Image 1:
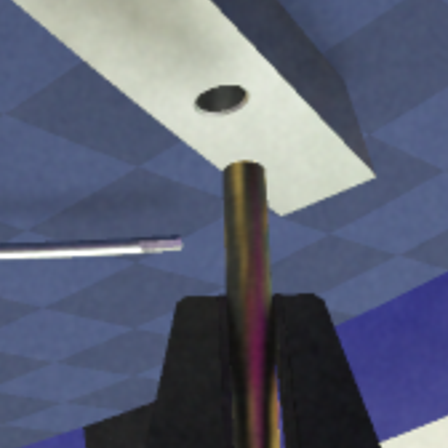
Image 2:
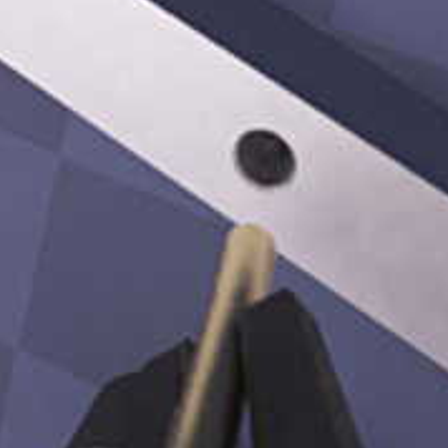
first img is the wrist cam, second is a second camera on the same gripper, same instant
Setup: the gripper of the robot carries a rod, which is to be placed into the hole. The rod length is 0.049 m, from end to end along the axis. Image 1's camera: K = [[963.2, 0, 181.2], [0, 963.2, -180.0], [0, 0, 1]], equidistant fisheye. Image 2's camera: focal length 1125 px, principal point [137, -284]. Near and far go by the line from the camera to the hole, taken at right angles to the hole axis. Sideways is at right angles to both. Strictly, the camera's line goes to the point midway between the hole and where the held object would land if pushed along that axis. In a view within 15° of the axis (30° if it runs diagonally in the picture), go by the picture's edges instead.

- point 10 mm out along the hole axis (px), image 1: [234, 153]
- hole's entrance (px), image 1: [221, 101]
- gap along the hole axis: 15.3 mm
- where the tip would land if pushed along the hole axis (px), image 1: [223, 86]
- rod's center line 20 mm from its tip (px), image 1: [249, 293]
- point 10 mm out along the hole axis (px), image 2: [245, 196]
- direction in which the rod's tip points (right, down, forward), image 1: [0.00, -0.64, 0.77]
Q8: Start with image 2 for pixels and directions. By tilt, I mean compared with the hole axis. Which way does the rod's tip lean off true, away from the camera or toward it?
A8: Away
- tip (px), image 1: [243, 169]
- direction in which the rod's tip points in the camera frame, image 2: [0.21, -0.01, 0.98]
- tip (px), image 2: [251, 247]
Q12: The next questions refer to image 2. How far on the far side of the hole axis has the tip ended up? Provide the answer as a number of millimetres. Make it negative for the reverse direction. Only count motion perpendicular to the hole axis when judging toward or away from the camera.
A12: +2.4
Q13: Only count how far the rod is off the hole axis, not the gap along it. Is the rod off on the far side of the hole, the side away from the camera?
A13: Yes
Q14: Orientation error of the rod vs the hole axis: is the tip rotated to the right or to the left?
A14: left
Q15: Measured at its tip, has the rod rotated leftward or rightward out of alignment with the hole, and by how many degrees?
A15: Leftward, 5°
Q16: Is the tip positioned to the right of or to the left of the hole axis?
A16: right
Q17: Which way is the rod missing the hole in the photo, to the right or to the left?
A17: It's missing it to the right.
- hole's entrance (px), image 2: [264, 160]
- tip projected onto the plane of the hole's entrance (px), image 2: [279, 188]
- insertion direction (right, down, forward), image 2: [0.35, -0.09, 0.93]
